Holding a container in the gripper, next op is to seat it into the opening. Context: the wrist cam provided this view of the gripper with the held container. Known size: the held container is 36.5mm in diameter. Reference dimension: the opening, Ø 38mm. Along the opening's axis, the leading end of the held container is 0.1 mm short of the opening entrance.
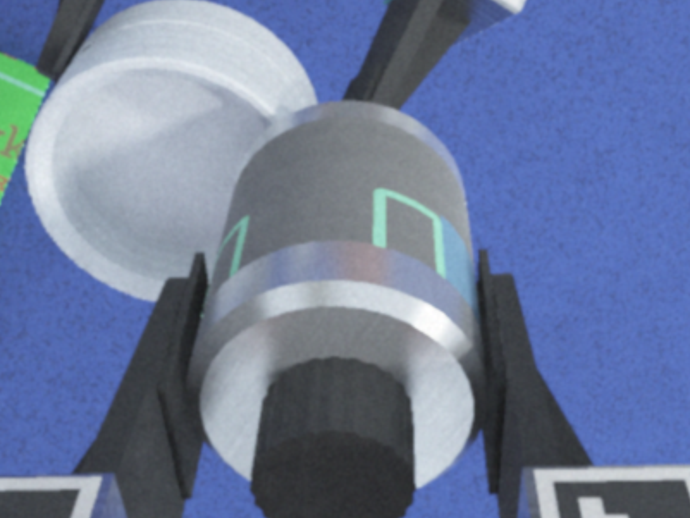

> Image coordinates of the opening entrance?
(170, 194)
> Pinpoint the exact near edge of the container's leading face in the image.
(375, 110)
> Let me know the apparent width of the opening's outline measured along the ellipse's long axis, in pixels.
248 px
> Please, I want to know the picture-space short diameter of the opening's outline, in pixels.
202 px
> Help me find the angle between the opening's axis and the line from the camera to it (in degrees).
33 degrees
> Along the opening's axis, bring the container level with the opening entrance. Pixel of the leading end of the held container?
(350, 201)
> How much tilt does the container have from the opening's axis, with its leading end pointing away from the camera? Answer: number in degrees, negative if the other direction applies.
0
